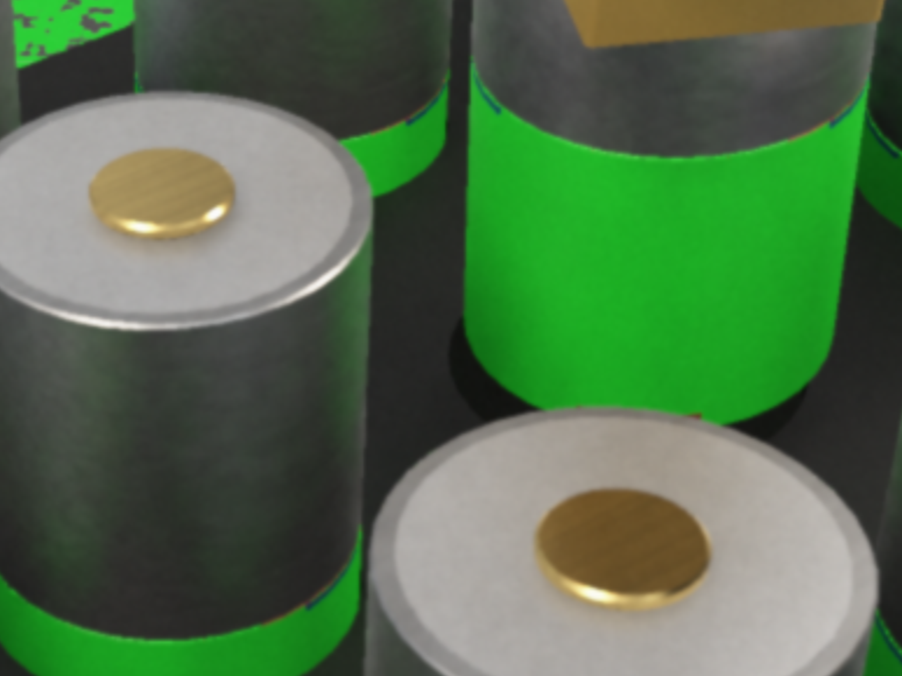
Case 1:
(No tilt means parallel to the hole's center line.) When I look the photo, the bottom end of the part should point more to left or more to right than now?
left
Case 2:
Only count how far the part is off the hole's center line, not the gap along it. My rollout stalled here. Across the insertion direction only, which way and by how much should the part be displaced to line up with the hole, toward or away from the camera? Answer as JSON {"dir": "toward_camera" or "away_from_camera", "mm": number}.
{"dir": "away_from_camera", "mm": 5}
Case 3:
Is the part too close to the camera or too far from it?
Too close
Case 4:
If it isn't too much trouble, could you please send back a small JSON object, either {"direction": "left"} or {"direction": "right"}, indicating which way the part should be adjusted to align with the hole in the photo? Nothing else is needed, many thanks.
{"direction": "left"}
